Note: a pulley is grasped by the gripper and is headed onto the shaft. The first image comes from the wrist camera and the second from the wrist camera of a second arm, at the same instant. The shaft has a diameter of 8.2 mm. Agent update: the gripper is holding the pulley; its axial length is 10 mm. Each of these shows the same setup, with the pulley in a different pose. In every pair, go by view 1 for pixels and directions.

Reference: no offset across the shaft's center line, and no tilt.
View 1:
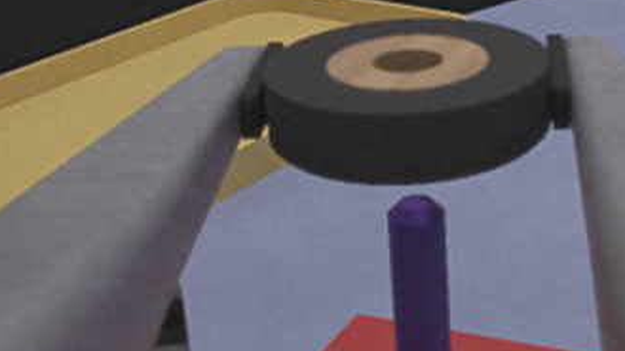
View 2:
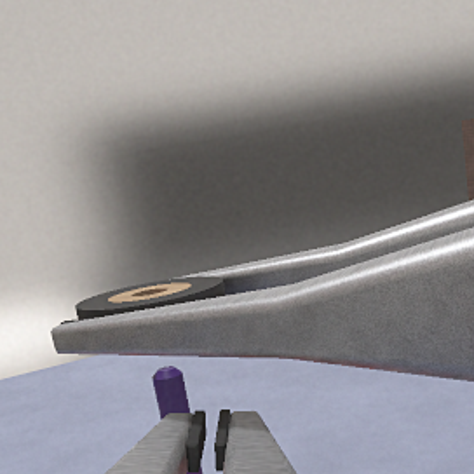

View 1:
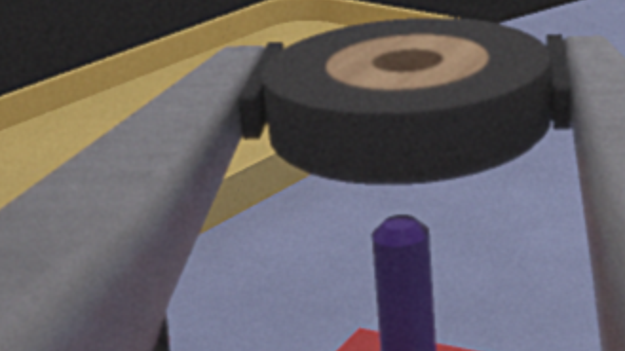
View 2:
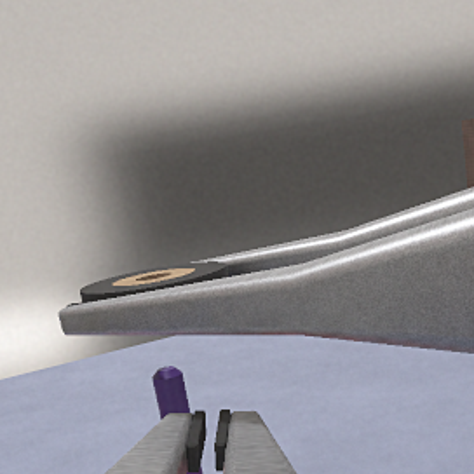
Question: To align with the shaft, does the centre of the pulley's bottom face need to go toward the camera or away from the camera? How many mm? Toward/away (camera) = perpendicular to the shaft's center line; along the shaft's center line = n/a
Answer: Away, 1.1 mm
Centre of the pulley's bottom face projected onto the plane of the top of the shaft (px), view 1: (418, 223)

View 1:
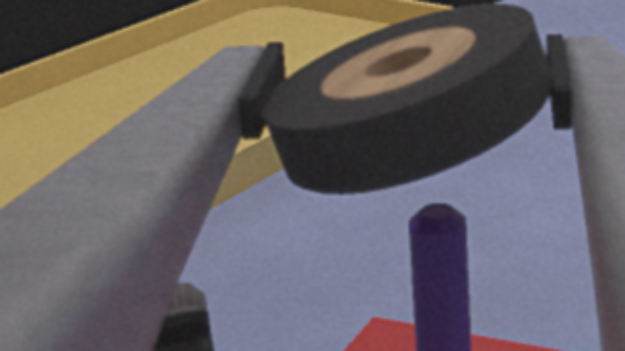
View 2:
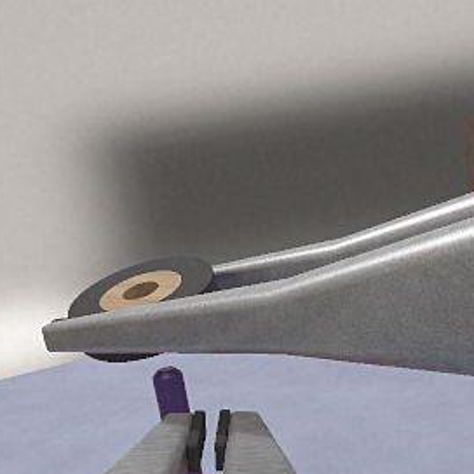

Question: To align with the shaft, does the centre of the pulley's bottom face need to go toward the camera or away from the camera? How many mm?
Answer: Toward, 0.3 mm
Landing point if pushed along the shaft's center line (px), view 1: (426, 209)

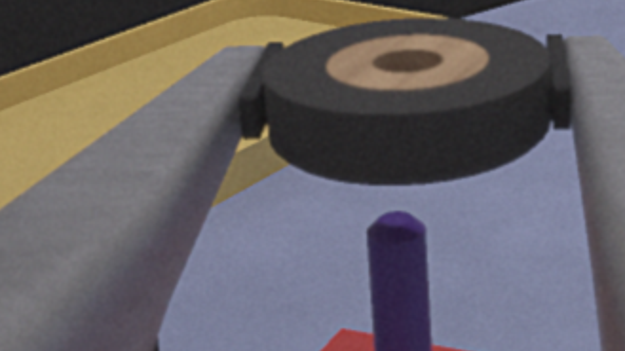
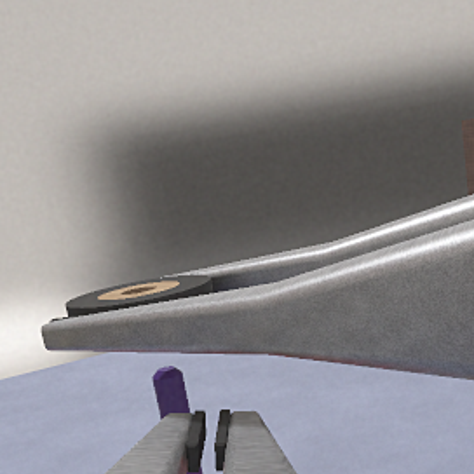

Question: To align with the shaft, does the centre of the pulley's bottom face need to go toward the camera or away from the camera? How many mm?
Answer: Toward, 4.0 mm
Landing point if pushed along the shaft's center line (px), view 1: (415, 204)

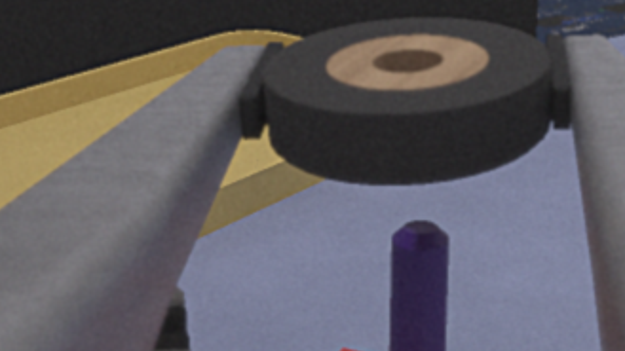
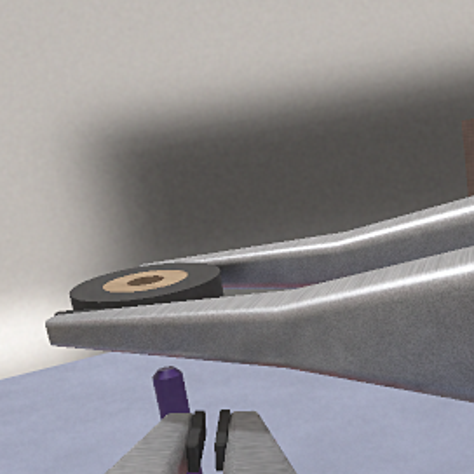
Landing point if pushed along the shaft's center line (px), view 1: (409, 226)

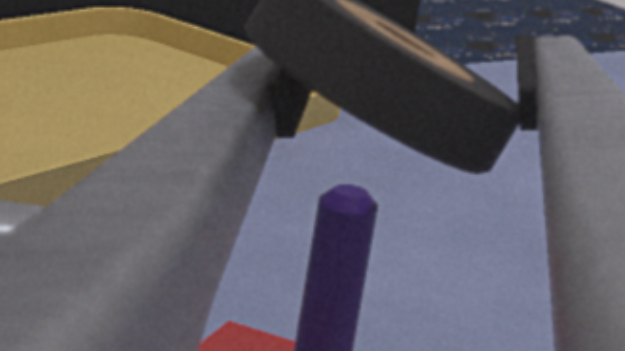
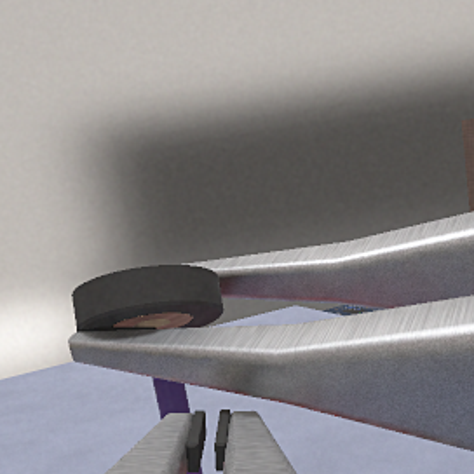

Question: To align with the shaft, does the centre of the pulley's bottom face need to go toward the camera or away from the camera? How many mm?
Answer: Toward, 1.4 mm
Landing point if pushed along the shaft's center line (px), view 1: (352, 187)
